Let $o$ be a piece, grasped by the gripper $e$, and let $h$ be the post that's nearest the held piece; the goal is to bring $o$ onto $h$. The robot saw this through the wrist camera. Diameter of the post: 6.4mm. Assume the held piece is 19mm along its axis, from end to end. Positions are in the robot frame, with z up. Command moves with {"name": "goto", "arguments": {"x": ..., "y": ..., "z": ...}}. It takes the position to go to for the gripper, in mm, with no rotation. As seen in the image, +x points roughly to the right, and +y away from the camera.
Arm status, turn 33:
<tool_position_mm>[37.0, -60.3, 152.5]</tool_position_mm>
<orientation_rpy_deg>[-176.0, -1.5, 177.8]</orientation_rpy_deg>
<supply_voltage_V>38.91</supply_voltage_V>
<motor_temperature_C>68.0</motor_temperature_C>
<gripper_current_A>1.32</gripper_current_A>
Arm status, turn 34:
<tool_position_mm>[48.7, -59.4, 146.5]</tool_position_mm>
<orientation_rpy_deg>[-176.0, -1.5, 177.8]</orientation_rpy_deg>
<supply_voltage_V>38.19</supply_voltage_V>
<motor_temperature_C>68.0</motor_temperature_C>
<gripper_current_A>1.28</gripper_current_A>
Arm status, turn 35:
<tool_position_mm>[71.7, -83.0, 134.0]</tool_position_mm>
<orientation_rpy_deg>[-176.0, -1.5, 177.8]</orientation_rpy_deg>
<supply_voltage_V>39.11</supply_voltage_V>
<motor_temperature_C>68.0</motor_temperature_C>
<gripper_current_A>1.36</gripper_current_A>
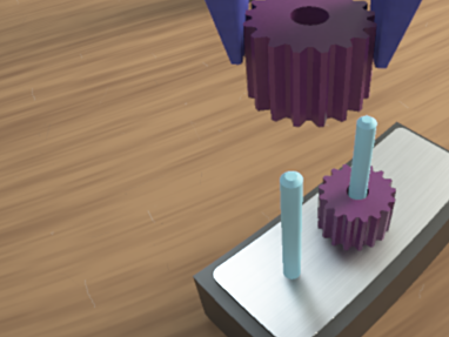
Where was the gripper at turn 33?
[37.0, -60.3, 152.5]
